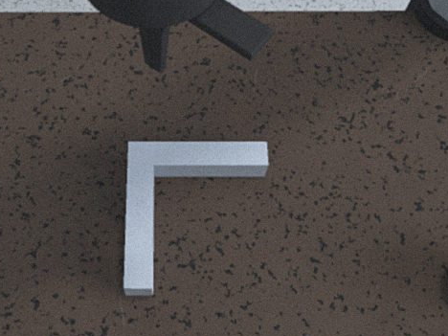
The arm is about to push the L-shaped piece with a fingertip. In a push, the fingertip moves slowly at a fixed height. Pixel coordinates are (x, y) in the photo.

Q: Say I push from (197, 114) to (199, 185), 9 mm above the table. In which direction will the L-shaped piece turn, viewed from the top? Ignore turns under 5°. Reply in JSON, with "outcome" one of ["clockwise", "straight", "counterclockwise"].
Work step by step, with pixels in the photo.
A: In the photo, it goes mostly down.
The center of mass is at (171, 190).
The push's line passes right of the center of mass.
Pushing down, right of the center of mass, turns it clockwise.
Answer: {"outcome": "clockwise"}
